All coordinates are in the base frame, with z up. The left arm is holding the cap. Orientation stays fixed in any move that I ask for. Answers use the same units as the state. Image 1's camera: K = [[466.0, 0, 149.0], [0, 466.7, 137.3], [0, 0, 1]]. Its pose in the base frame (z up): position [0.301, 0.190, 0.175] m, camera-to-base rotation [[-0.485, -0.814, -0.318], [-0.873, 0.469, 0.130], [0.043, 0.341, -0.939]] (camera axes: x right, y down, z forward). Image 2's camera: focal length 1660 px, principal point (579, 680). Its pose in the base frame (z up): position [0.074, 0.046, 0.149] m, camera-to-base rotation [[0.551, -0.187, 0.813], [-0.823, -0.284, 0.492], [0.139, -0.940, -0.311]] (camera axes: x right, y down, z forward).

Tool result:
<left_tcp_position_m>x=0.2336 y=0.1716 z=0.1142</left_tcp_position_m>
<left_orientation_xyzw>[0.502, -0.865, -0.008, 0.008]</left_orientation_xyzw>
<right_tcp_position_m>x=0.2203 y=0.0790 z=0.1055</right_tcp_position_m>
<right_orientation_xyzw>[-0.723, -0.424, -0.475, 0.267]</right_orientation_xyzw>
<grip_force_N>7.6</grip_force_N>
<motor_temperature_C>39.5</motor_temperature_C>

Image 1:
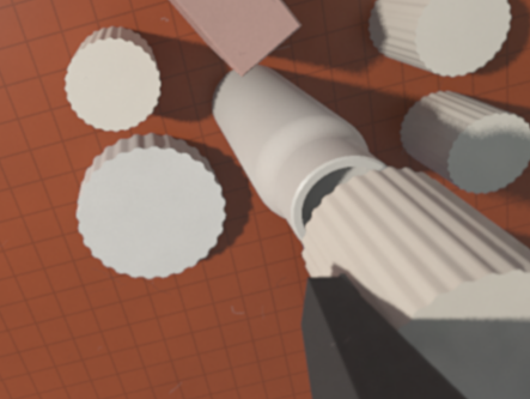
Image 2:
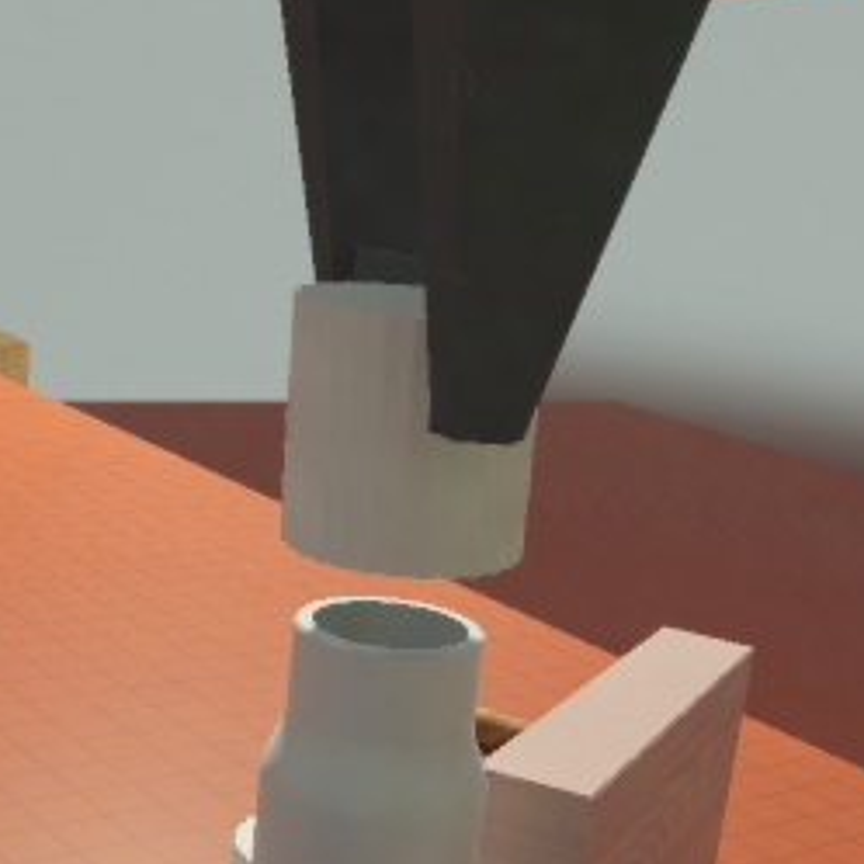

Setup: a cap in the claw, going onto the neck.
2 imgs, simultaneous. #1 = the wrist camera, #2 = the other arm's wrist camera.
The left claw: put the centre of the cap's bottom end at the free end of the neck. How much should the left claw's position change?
x=0.0008 y=0.0010 z=-0.0110
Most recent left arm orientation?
[0.502, -0.865, -0.008, 0.008]
